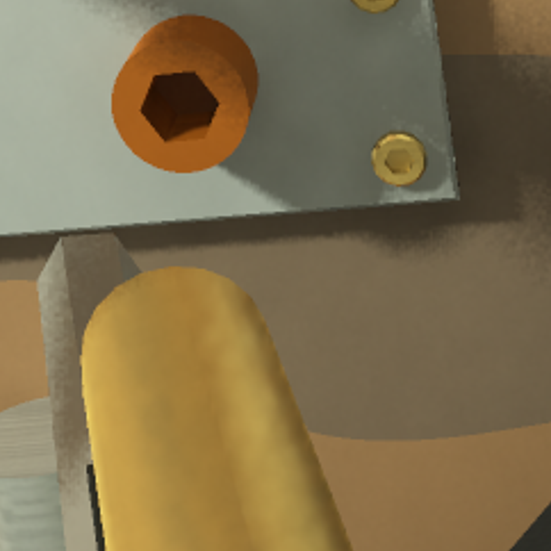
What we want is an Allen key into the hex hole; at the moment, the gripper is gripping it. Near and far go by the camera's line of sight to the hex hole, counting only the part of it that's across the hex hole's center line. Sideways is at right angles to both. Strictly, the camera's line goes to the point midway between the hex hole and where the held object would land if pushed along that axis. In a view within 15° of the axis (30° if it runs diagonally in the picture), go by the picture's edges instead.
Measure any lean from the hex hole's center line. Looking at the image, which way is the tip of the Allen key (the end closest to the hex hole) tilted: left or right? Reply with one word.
left
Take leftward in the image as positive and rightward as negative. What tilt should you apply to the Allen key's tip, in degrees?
-16°
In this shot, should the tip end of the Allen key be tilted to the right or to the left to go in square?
It should be tilted to the right.
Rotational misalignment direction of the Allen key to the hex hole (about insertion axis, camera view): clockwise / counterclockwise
clockwise
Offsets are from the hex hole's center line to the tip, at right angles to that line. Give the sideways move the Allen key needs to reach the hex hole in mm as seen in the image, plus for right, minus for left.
+0.9 mm
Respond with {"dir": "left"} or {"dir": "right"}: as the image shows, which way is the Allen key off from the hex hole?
{"dir": "left"}
